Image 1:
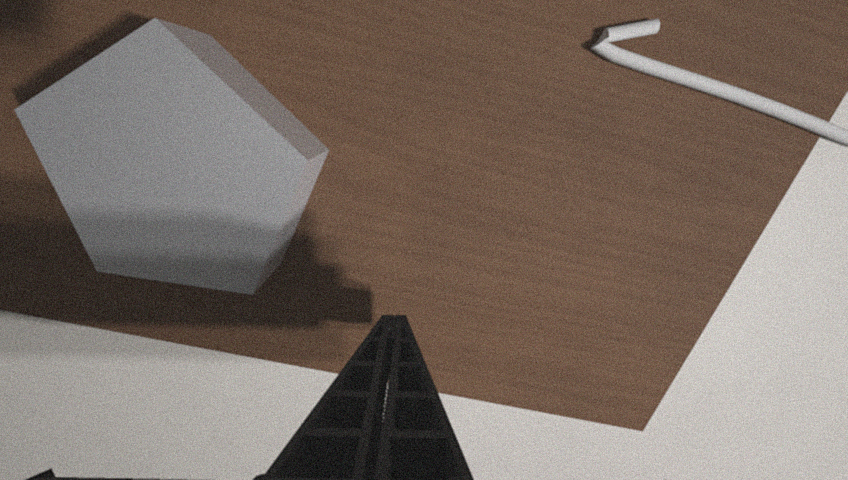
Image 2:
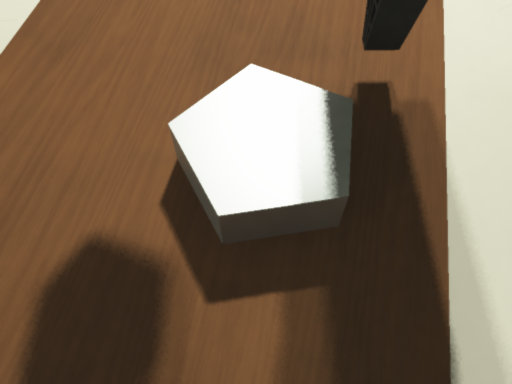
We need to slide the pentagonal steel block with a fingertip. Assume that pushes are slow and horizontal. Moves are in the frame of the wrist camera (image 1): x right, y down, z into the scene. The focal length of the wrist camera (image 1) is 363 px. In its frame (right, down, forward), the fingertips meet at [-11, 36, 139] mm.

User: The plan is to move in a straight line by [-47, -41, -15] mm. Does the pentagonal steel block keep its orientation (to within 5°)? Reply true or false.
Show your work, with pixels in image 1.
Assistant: The push goes from [394, 334] to [252, 226].
In image 1, it goes mostly left.
The center of mass is at [193, 173]. Projected to the push's height, it's at [186, 175].
The push's line passes through the center of mass.
Pushing left, through the center of mass, slides it with almost no turn.
Answer: true

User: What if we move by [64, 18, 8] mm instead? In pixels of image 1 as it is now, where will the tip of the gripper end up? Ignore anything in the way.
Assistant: [553, 373]

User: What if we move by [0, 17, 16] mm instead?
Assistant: [397, 365]

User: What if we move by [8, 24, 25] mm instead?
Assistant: [416, 374]
